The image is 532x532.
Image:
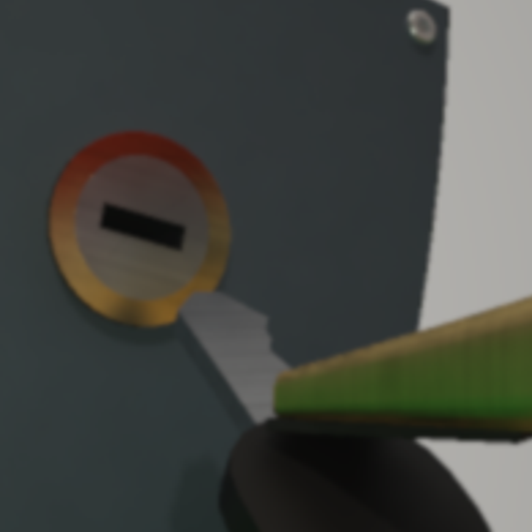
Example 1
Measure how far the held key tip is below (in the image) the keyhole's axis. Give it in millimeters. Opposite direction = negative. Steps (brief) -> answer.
Tip at x=204, y=301, keyhole at x=143, y=227
Gap along the axis ≈ 10.0 mm
Pushed straight in, it lands at x=164, y=307
Its miss has a component of 83.4 px toward the bottom of the picture
Scale that way ≈ 10.05 px/mm
Offset = 83.4 / 10.05 = 8.3 mm
Final answer: +8.3

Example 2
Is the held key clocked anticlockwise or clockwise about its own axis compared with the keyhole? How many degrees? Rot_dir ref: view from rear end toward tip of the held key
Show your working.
Across its tip, its midline runs from x=191, y=302 to x=216, y=301
Matched to the keyhole, that would run from x=193, y=298 to x=215, y=304
So it's rolled about 15° anticlockwise
Final answer: 15 degrees anticlockwise

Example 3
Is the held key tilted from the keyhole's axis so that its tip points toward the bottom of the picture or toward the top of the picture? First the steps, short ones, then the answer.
Tip at x=204, y=301
20 mm back along its center line: x=305, y=440
If it were straight, that would be at x=313, y=285
The difference has a component of 152.9 px toward the bottom of the picture
At about 13.65 px/mm, that's 152.9 / 13.65 = 11.2 mm
Its rear end leans asin(11.2 / 20) = 34° that way, so its tip points toward the top of the picture
Final answer: Up
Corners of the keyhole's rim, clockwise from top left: x=103, y=202, x=186, y=226, x=181, y=252, x=98, y=227
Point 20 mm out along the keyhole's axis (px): x=226, y=194
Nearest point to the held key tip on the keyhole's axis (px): x=180, y=212
